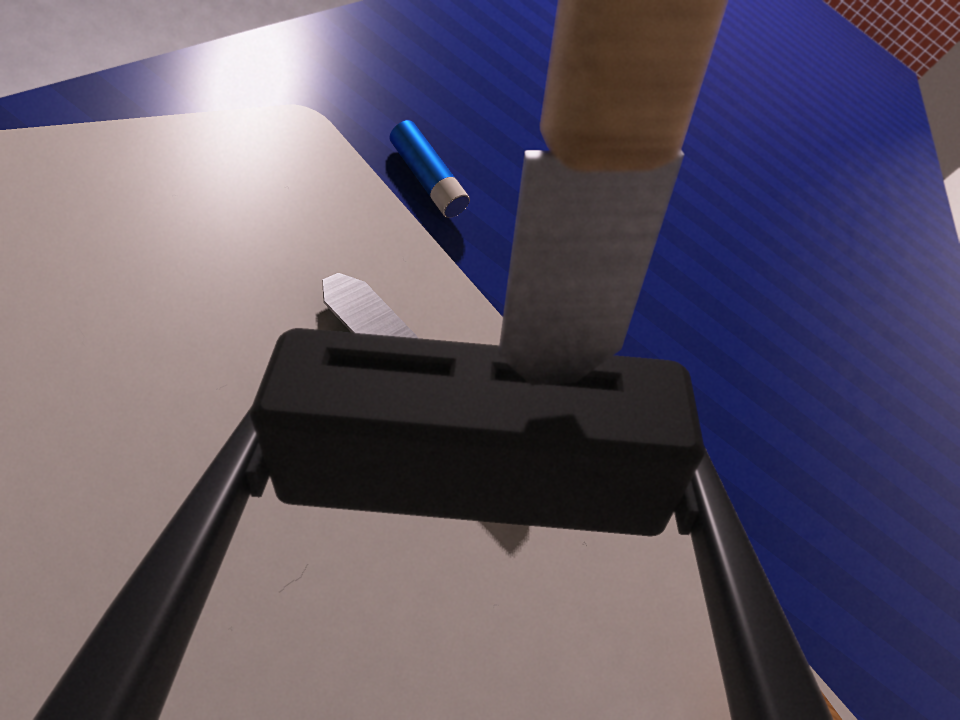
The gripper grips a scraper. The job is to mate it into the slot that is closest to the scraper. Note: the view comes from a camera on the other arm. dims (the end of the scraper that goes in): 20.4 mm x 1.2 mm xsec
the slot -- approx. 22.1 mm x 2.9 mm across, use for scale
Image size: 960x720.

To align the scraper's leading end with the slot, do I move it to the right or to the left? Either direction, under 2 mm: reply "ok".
ok

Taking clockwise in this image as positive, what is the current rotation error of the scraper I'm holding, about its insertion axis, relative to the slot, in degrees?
-12.4°

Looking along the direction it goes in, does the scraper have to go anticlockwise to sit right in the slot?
No

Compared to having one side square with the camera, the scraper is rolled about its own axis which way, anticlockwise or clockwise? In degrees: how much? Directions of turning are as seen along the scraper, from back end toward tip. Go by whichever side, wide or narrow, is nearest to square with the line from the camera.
Anticlockwise, 22.5°

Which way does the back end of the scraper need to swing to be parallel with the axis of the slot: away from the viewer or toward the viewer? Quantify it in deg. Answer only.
Toward, 1.6°

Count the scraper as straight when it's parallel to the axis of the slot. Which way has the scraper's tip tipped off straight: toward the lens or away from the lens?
Toward the lens, by 1.6°.

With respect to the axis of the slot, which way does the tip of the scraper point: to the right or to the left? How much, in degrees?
Left, 0.7°

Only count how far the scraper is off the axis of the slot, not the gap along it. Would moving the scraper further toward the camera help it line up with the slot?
No

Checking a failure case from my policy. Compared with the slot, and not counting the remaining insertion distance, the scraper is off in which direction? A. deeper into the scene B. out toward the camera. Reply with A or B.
B
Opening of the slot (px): (556, 376)
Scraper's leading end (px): (553, 382)
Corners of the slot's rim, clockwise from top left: (495, 365), (617, 375), (618, 388), (495, 377)
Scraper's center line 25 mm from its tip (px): (579, 268)
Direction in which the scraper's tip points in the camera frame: [-0.07, 0.69, 0.72]
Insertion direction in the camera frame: [-0.06, 0.67, 0.74]
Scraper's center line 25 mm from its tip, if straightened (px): (576, 270)
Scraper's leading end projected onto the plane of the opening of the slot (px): (550, 393)
